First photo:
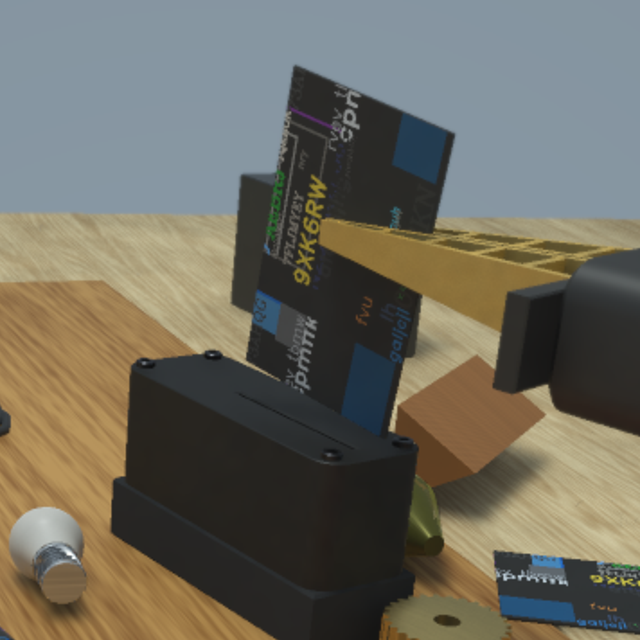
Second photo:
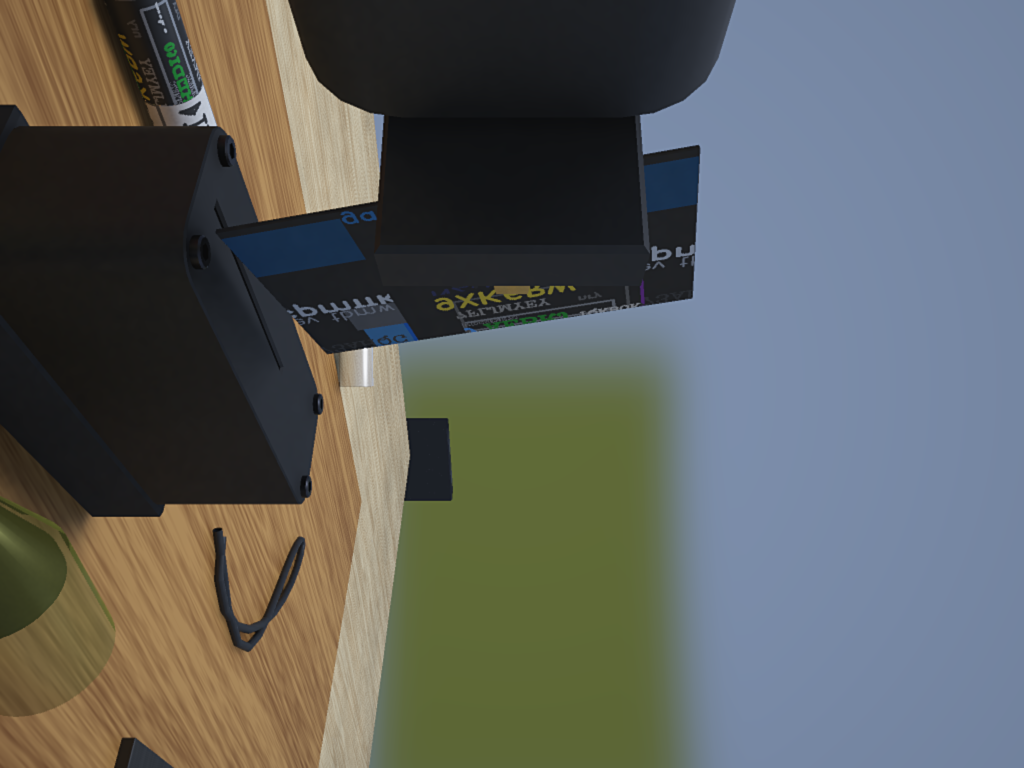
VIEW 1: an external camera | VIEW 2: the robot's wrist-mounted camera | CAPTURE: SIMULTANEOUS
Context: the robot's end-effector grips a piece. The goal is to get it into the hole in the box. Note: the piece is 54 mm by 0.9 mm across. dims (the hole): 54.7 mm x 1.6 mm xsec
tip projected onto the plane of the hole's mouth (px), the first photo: (311, 421)
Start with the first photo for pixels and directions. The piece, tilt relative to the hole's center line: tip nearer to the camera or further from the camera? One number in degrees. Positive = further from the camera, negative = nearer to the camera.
+10
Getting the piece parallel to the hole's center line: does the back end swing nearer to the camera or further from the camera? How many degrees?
10 degrees further
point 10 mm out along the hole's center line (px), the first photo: (298, 385)
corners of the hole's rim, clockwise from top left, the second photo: (218, 205), (282, 365), (281, 371), (216, 212)
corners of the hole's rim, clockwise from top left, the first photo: (238, 393), (242, 392), (356, 447), (351, 448)
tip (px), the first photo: (313, 399)
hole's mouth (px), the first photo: (294, 419)
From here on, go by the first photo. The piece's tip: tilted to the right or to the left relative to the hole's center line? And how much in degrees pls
5 degrees left
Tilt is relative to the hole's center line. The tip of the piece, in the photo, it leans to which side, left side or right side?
left
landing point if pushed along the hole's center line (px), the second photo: (246, 300)
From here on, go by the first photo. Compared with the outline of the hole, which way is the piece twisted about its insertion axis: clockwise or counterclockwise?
It's twisted counterclockwise.
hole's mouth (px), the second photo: (253, 298)
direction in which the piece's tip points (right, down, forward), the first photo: [-0.14, 0.80, 0.58]
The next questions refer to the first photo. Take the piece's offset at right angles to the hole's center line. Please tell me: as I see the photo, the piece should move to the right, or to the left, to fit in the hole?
To the left
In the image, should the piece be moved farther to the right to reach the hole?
No
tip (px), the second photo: (278, 300)
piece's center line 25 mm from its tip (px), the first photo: (329, 318)
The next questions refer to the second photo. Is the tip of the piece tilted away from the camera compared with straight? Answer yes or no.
yes
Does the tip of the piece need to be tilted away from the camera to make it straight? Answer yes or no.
no
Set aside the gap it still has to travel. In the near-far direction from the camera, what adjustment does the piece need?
Move it farther from the camera.
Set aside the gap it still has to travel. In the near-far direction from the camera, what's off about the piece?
It's too near the camera.
